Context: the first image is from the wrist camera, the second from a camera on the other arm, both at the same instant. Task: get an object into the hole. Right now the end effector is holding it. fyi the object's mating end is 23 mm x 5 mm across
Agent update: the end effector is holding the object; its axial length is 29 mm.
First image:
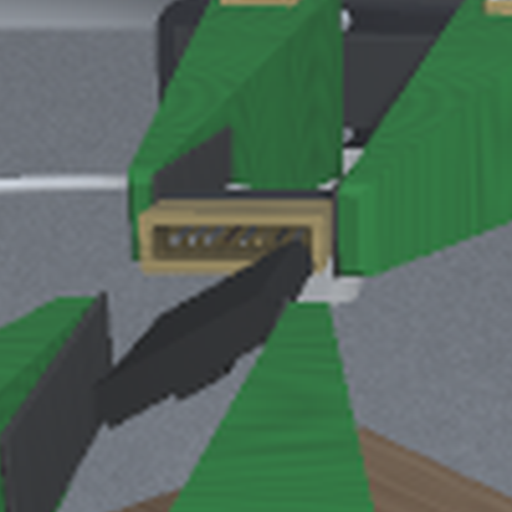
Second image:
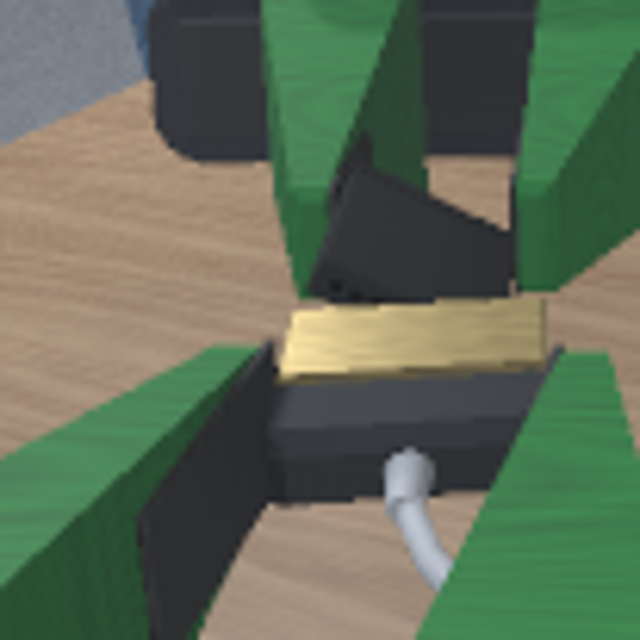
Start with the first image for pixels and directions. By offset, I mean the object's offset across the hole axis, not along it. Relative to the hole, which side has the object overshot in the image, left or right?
Right
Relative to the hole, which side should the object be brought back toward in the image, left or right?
Left
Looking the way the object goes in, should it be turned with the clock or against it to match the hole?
With it
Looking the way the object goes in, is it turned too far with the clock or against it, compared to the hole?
Against it
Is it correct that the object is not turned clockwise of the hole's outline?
Yes
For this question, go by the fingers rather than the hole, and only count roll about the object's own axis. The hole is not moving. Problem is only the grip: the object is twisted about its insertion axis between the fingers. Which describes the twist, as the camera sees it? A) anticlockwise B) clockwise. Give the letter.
A
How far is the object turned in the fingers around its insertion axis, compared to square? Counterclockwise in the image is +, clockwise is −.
31°
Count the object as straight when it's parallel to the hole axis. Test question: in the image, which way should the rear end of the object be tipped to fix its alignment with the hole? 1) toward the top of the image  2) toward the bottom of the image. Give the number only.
1
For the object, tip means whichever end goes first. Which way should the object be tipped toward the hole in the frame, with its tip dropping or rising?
dropping
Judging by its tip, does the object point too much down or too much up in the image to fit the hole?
up
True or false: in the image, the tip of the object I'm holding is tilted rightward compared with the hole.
True
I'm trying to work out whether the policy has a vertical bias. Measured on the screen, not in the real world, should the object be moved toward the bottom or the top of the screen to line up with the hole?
Top
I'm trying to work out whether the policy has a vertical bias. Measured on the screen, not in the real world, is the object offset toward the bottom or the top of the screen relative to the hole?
Bottom
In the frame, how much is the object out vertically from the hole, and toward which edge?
4 mm, toward the bottom edge
